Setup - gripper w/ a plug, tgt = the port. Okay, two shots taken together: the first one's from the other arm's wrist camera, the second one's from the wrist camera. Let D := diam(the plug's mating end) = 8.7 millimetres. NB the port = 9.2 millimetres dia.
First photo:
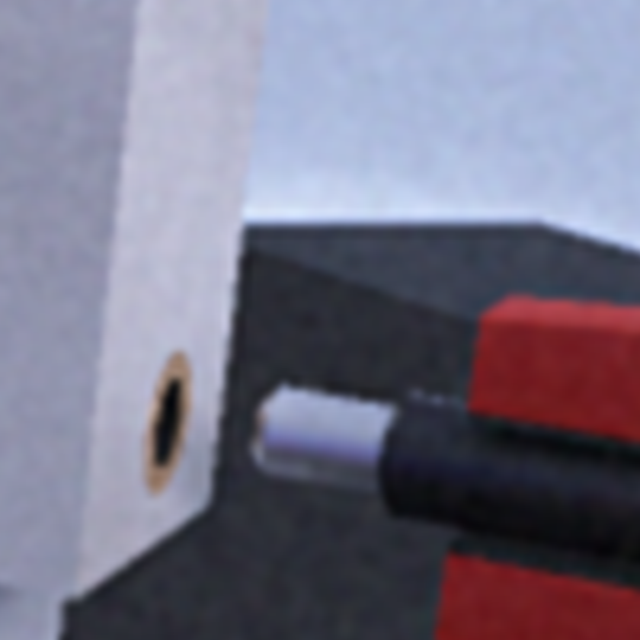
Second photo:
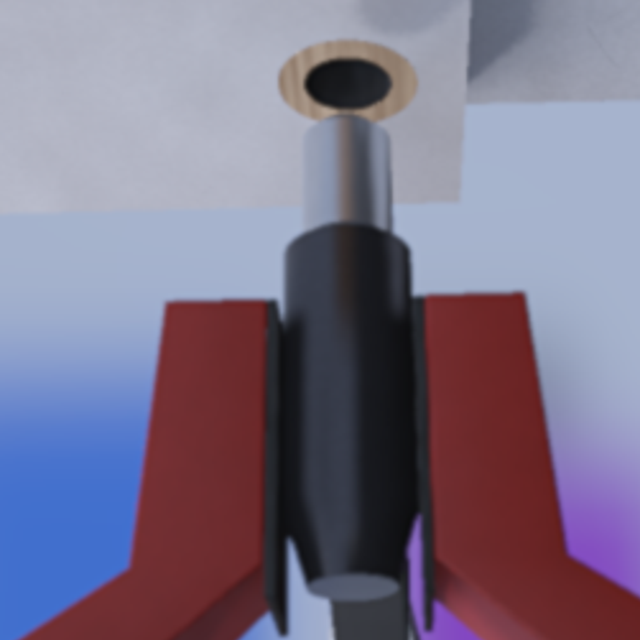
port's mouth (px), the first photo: (168, 422)
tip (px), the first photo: (263, 429)
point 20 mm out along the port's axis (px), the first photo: (366, 459)
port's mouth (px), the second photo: (347, 84)
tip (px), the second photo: (346, 131)
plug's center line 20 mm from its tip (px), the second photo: (348, 313)
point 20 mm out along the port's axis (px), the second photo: (350, 254)
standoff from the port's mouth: 8.5 mm
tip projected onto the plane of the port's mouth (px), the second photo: (345, 60)
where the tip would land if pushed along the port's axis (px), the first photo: (180, 414)

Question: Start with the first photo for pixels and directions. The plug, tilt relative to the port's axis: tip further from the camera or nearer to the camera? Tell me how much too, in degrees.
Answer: 0°

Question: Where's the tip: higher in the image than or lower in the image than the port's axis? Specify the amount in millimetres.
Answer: higher, 1.0 mm

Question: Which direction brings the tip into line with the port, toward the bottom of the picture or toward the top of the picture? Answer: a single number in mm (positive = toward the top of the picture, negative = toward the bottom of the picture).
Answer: -1.0

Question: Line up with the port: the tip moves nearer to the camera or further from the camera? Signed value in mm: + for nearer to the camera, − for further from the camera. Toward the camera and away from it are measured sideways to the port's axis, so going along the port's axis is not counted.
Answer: 3.8
